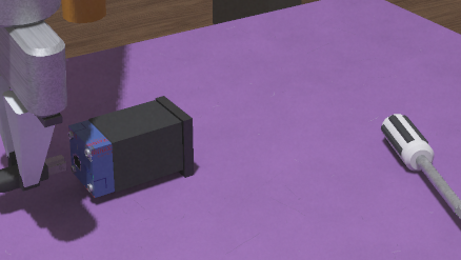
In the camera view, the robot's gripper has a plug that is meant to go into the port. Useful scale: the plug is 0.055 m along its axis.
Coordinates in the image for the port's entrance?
x=77, y=162
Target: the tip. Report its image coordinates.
x=63, y=162
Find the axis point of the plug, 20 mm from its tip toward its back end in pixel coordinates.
x=38, y=169
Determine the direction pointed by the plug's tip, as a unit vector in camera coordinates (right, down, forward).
[0.88, -0.19, 0.44]
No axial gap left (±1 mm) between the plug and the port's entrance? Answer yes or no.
no
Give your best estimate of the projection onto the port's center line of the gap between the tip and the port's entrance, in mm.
11
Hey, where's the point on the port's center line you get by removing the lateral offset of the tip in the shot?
x=63, y=166
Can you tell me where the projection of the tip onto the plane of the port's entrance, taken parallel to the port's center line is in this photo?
x=76, y=158
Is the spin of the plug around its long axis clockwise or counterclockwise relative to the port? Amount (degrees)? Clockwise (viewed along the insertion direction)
Can't tell exactly from this view: probably between 26 degrees clockwise and 6 degrees counterclockwise. I'd look again from closer, or from another side.
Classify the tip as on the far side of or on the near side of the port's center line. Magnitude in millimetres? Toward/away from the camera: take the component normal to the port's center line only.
Unclear from this view: somewhere between 7 mm to the near side and 4 mm to the far side. I'd look again from closer, or from another side.
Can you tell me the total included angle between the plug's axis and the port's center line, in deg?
0
